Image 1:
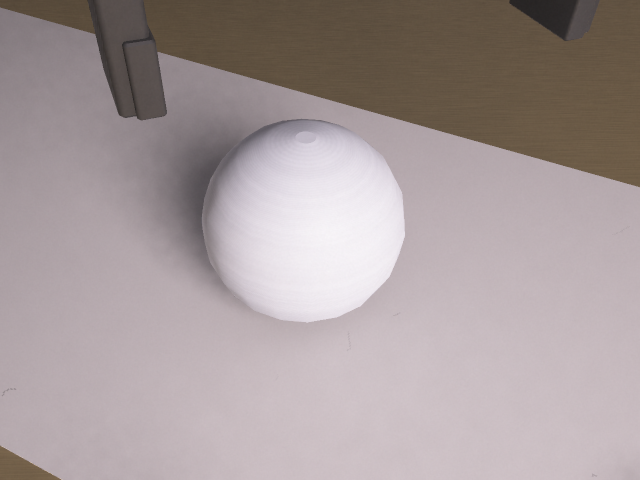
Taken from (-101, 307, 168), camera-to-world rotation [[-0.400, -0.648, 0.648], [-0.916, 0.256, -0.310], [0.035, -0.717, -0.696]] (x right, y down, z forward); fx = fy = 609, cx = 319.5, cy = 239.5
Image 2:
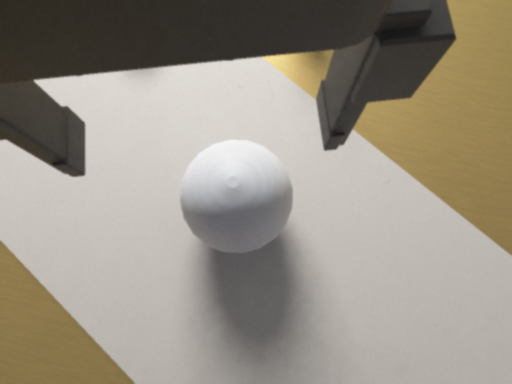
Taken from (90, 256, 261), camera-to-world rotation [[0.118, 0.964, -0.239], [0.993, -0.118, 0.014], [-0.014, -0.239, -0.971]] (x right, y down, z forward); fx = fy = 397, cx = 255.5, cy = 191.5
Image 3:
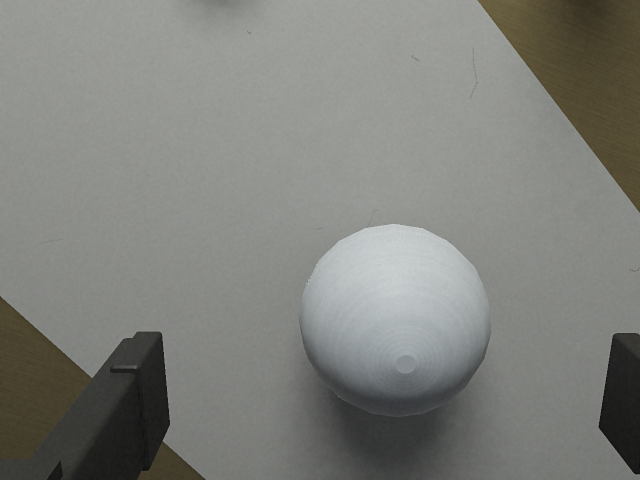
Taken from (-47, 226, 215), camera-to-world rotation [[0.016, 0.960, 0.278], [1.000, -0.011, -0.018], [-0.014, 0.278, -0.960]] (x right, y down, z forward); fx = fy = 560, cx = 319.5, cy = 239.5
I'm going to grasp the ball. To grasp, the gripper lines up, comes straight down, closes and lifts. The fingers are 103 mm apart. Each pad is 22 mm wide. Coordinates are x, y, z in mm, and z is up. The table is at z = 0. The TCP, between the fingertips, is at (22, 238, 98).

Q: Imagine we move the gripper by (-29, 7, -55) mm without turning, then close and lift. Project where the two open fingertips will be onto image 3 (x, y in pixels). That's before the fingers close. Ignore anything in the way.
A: (226, 208) and (554, 208)

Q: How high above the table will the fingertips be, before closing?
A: 43 mm

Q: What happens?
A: A finger catches its edge, and pushes it aside.
